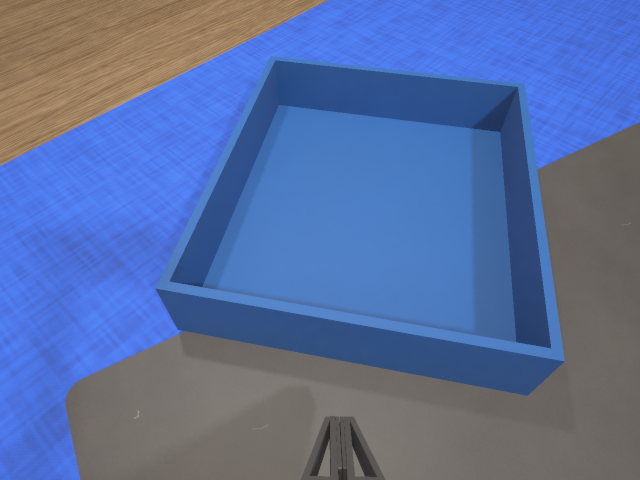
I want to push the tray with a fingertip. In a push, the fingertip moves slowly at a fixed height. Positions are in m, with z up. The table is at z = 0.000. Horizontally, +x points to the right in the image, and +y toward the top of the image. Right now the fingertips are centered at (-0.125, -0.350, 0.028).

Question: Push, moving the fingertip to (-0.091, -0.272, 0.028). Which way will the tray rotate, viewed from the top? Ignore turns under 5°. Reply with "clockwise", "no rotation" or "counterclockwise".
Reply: counterclockwise

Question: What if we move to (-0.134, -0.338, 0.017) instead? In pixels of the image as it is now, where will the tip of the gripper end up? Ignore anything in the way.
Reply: (312, 400)
